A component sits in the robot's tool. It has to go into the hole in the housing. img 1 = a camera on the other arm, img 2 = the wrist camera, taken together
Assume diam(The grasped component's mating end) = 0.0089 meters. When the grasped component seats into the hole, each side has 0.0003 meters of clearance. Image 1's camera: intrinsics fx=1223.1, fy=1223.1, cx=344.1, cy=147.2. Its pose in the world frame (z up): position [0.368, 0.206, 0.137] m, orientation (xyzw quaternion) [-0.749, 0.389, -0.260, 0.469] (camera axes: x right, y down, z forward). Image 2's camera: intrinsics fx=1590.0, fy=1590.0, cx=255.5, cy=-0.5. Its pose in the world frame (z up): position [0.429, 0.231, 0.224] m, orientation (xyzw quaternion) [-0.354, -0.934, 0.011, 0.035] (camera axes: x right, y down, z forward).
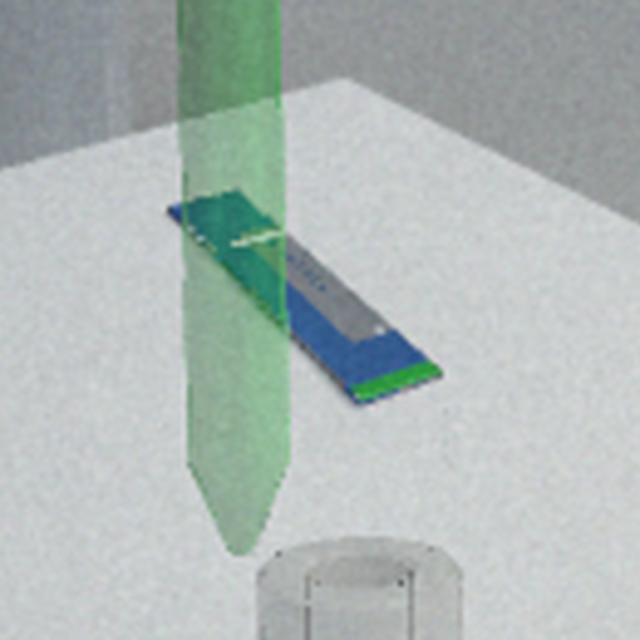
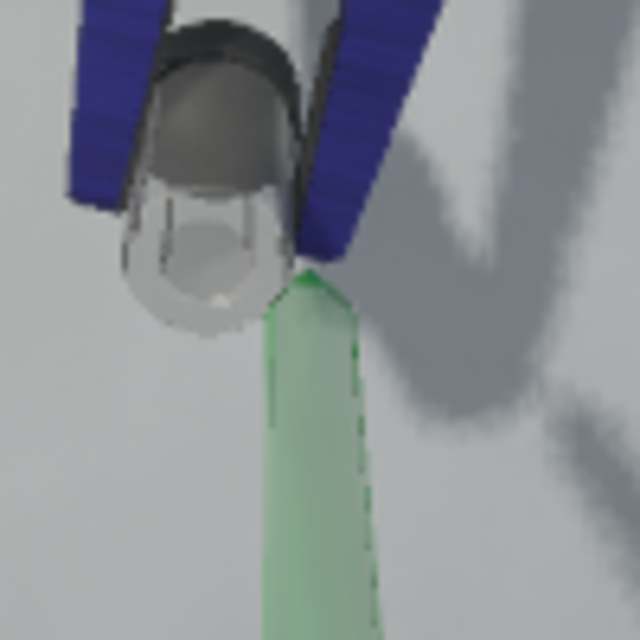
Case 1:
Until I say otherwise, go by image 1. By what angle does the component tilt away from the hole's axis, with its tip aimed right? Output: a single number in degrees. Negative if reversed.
0.0

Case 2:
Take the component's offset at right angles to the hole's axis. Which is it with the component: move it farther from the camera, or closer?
Move it farther from the camera, 2.0 mm.

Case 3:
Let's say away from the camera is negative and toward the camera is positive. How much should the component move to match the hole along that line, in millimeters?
-2.0 mm

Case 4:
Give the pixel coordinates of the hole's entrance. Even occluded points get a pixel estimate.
(359, 567)

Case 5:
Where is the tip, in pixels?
(241, 551)

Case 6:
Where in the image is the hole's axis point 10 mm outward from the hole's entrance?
(356, 455)

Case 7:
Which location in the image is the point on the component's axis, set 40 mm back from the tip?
(230, 91)

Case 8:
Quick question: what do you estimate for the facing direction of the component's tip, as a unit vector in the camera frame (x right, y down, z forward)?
[0.02, 1.00, 0.00]

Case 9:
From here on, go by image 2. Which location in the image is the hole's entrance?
(206, 263)

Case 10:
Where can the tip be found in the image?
(308, 278)

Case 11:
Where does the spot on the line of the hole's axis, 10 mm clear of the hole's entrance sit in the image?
(203, 317)

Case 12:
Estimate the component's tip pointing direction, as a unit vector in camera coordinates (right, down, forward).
[0.01, -0.38, 0.92]

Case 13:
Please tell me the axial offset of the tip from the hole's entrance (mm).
2.4 mm

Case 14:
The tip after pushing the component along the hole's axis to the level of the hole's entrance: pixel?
(307, 265)

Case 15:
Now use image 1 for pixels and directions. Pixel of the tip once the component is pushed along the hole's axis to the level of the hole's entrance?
(242, 580)
